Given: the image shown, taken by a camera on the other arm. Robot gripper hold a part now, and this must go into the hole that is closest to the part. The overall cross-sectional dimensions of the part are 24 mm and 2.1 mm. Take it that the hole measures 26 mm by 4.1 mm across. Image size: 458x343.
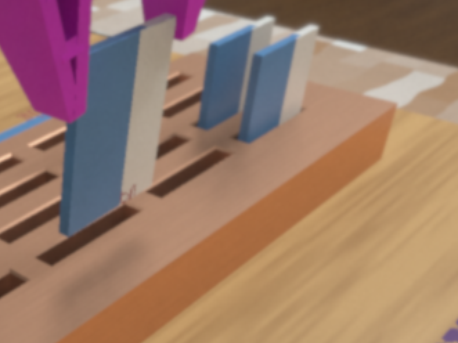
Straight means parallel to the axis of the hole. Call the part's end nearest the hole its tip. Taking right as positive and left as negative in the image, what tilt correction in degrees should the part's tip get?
2°

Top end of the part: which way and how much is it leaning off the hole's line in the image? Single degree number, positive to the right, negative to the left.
2°

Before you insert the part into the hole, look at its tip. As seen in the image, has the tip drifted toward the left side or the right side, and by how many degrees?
The left side, 2 degrees

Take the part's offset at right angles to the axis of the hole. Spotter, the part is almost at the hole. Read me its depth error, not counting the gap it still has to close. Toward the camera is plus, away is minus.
+2.4 mm

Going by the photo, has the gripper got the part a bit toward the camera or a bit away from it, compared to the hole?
A bit toward the camera, 2.4 mm.

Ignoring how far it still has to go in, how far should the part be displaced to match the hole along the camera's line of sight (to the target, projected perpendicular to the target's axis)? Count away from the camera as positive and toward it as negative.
+2.4 mm

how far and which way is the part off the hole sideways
2.8 mm right

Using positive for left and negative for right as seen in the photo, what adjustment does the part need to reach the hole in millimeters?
+2.8 mm
